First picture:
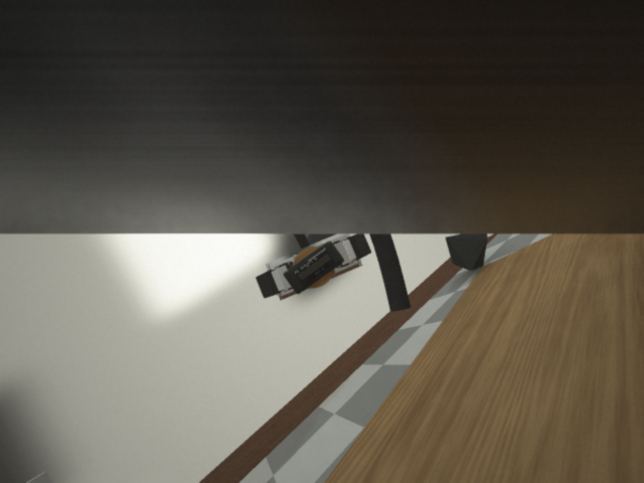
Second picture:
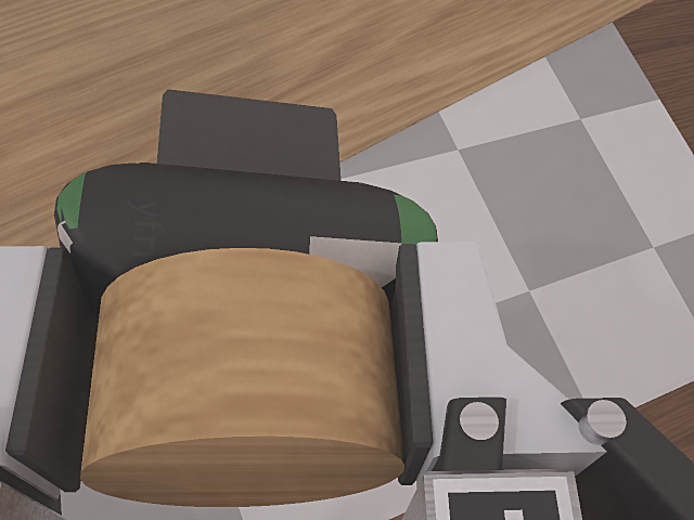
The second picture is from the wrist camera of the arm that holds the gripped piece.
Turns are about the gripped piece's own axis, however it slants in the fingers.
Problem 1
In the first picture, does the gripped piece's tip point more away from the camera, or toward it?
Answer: toward

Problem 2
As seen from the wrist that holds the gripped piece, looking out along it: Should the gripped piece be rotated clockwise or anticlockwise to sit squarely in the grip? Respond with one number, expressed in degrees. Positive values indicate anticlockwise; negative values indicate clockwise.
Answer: +12

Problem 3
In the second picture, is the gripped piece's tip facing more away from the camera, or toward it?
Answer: away
